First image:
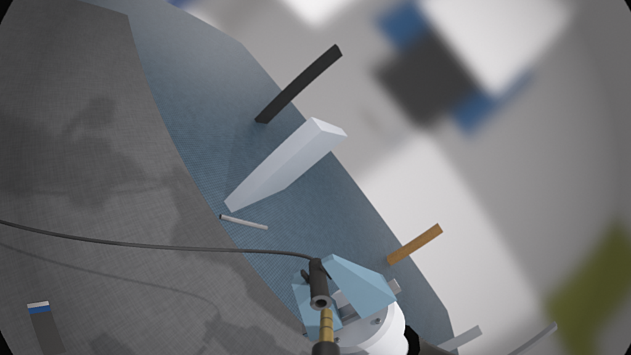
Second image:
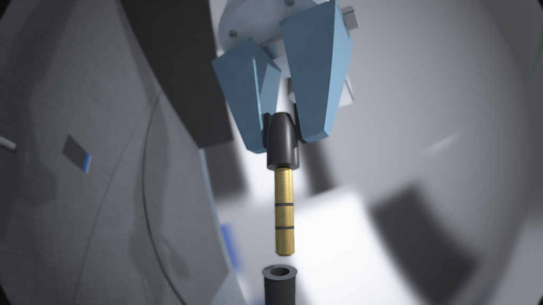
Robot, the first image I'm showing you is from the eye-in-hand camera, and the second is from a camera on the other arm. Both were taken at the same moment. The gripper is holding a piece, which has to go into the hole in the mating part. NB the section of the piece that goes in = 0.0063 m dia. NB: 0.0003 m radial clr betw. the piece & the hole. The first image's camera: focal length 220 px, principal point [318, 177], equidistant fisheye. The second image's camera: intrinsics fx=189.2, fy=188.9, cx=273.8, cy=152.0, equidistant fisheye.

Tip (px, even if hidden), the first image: [326, 312]
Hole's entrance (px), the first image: [320, 303]
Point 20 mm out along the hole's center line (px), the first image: [324, 329]
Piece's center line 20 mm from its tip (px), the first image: [326, 335]
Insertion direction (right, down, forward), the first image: [-0.07, -0.17, 0.98]
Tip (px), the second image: [285, 255]
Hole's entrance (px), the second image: [279, 271]
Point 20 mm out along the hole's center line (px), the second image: [278, 217]
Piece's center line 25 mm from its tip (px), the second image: [283, 181]
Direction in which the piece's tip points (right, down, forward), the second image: [0.02, 0.94, -0.34]
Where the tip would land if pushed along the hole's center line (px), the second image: [285, 273]
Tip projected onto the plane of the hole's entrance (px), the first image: [325, 303]
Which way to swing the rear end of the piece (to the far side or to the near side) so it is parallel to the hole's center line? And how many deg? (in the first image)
11 deg to the far side
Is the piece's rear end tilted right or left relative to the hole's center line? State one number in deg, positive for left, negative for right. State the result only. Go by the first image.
5
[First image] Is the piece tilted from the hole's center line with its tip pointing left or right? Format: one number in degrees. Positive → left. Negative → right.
-5
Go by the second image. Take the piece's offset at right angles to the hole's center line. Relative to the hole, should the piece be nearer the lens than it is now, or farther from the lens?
Farther
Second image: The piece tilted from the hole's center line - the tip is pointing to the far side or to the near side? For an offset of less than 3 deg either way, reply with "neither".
Near side
